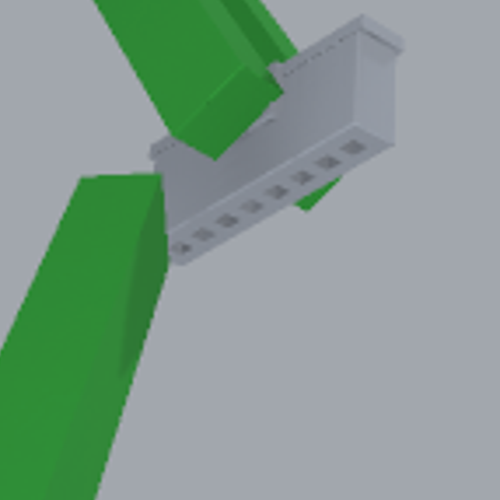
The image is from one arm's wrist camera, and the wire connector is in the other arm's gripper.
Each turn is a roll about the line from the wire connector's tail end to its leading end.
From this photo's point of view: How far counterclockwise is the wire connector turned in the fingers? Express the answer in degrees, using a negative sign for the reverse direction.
+10.7

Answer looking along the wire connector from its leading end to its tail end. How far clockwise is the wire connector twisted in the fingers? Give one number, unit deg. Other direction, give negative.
-10.7
